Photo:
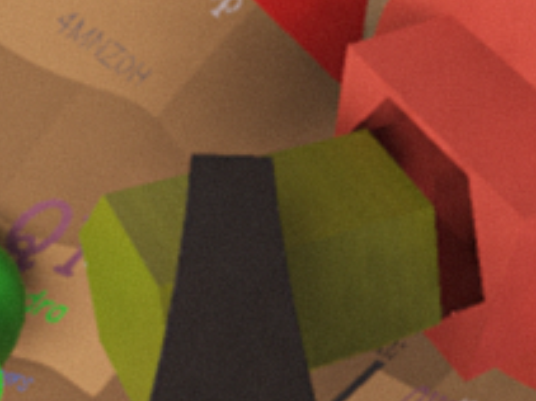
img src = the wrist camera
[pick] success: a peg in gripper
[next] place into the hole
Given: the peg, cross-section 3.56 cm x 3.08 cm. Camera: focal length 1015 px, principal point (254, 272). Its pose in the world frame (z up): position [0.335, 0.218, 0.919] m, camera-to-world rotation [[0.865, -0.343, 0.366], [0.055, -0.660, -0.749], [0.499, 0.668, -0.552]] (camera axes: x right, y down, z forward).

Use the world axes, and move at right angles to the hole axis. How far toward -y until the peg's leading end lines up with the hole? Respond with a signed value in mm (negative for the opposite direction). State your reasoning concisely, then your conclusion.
Move toward the bottom of the picture ≈ -1.9 mm, along [0.00, -0.58, 0.81]
Move further from the camera ≈ -5.2 mm, along [0.00, -0.81, -0.58]
y: -1.9 × -0.58 + -5.2 × -0.81 = 5.3 mm
Final answer: -5.3
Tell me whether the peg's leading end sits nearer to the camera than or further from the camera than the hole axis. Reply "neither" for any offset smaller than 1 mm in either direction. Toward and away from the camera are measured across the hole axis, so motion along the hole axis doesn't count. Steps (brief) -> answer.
Leading end at (376, 241), hole at (407, 216)
Gap along the axis ≈ 3.8 mm
Pushed straight in, it lands at (395, 233)
Its miss has a component of 17.2 px further from the camera
Scale that way ≈ 3.3 px/mm
Offset = 17.2 / 3.3 = 5.2 mm
Final answer: further
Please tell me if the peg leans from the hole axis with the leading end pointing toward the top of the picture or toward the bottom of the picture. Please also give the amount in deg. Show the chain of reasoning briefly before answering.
Leading end at (376, 241)
30 mm back along its center line: (201, 294)
If it were straight, that would be at (204, 311)
The difference has a component of 16.6 px toward the top of the picture
At about 6.97 px/mm, that's 16.6 / 6.97 = 2.4 mm
Its back end leans asin(2.4 / 30) = 5° that way, so its leading end points toward the bottom of the picture
Final answer: 5° down
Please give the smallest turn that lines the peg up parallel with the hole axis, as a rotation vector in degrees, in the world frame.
[0, 2, 5]
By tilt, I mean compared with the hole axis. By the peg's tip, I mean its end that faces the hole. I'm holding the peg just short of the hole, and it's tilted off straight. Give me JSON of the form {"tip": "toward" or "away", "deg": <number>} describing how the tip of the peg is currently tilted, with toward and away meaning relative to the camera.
{"tip": "away", "deg": 2}
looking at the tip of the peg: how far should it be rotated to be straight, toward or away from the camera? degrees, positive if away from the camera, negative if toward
-2°
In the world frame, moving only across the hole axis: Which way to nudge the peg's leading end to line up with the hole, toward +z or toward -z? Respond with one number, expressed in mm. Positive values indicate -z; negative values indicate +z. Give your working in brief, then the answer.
Move toward the bottom of the picture ≈ -1.9 mm, along [0.00, -0.58, 0.81]
Move further from the camera ≈ -5.2 mm, along [0.00, -0.81, -0.58]
z: -1.9 × 0.81 + -5.2 × -0.58 = 1.5 mm
Final answer: -1.5
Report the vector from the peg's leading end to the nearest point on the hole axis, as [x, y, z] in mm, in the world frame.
[0.0, 5.3, 1.5]
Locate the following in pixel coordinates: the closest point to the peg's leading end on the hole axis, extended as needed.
(386, 224)
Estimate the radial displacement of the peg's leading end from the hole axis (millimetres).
5.5
